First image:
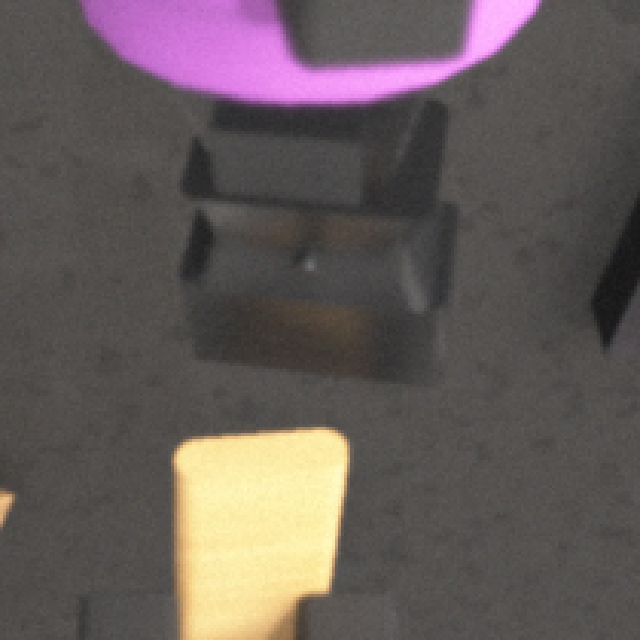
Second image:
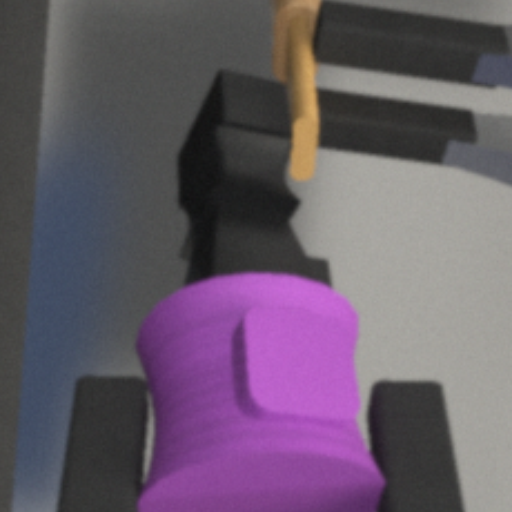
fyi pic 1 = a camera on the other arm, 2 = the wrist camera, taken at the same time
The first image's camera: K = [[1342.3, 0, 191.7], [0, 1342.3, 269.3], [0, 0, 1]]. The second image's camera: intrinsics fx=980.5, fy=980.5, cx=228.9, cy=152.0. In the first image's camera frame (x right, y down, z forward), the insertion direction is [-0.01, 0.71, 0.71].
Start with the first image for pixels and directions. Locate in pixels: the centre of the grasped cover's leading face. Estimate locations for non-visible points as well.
(323,323)
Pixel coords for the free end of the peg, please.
(262,454)
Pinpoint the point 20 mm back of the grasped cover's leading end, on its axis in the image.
(317,175)
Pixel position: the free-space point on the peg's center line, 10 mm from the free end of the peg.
(267,380)
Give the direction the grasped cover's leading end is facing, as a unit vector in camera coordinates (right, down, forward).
[0.10, 0.64, 0.76]
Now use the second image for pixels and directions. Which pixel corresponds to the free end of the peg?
(304,149)
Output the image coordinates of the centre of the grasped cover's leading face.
(229,121)
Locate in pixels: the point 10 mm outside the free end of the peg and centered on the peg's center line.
(306,188)
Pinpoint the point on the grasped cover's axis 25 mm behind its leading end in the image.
(239,239)
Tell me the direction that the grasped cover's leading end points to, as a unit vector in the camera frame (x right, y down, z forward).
[-0.06, -0.75, 0.66]
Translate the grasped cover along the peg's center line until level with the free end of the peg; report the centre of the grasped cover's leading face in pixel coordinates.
(229,115)
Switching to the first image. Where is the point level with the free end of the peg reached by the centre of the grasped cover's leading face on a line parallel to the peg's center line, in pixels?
(321,335)
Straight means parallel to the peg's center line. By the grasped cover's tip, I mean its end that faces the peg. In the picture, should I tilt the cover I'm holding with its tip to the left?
Yes
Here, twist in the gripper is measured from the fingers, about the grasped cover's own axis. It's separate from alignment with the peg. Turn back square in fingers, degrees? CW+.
-19°
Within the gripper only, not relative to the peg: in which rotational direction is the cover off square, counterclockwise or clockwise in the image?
Clockwise
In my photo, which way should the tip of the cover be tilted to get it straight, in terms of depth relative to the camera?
Toward the camera
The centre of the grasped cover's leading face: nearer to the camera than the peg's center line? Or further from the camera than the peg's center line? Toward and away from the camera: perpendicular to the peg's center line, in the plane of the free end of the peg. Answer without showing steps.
further
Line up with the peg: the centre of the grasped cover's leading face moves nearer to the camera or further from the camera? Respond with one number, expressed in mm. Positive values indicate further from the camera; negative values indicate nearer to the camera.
-15
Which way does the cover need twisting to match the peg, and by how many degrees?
Counterclockwise, 19°
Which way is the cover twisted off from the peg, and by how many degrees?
Clockwise, 19°
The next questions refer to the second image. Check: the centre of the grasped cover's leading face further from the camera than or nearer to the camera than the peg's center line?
nearer
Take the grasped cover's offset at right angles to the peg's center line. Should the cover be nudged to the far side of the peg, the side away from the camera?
Yes
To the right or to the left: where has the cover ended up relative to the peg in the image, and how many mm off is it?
To the left, 13 mm
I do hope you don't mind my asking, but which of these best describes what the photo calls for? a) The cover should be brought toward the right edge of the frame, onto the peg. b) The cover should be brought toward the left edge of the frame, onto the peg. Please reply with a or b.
a
